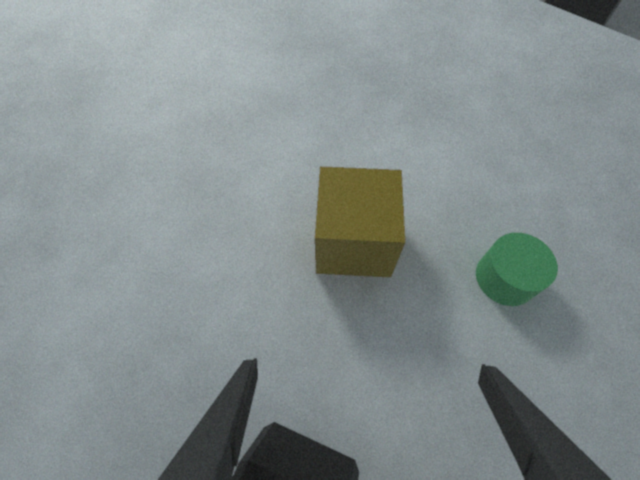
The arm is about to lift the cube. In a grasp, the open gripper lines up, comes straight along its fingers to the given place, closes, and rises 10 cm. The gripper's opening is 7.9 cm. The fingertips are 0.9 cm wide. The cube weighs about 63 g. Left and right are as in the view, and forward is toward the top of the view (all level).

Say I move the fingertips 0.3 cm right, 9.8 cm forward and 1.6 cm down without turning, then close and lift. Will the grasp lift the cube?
Yes

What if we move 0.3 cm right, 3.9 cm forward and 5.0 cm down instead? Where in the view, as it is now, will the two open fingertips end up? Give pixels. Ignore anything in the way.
(282, 307) and (435, 311)

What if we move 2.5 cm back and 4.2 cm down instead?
(267, 447) and (454, 452)

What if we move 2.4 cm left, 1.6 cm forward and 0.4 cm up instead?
(193, 319) and (407, 325)
